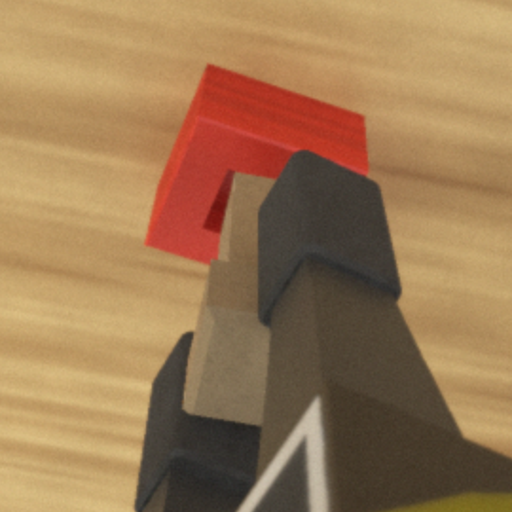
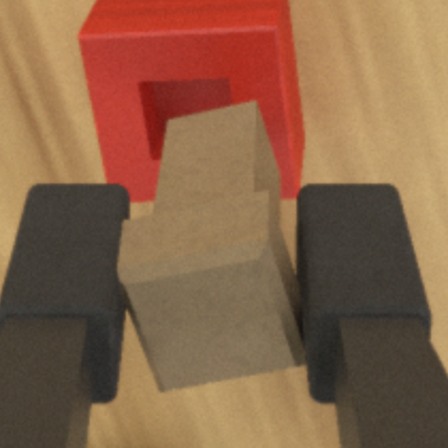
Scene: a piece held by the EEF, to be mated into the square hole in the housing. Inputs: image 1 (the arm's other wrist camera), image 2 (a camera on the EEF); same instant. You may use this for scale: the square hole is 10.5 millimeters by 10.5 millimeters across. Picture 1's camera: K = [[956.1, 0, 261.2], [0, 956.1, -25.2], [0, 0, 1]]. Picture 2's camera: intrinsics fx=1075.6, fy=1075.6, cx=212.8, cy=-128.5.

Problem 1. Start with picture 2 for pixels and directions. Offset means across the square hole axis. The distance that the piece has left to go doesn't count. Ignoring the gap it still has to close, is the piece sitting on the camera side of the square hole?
Yes
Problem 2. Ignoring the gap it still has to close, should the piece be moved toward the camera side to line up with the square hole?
No
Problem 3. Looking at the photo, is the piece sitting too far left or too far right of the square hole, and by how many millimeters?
Too far right, 4.6 mm
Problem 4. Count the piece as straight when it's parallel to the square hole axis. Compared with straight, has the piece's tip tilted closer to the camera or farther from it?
Farther from the camera.
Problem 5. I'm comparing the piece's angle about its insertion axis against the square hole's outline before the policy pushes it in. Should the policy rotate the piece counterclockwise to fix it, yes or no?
No.
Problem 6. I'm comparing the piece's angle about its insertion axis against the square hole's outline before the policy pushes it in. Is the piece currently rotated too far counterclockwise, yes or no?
Yes.
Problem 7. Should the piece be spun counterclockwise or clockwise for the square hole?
Clockwise
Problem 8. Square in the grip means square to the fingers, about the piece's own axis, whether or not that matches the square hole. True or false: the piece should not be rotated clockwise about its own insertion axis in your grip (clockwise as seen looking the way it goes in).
False
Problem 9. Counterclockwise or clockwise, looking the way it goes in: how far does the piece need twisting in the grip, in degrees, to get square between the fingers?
clockwise, 16 degrees
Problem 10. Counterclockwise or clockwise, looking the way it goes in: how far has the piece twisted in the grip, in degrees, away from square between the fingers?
counterclockwise, 16 degrees
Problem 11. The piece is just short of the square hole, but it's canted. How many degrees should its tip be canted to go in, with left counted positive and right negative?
-5°
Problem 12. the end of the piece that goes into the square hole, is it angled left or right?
left
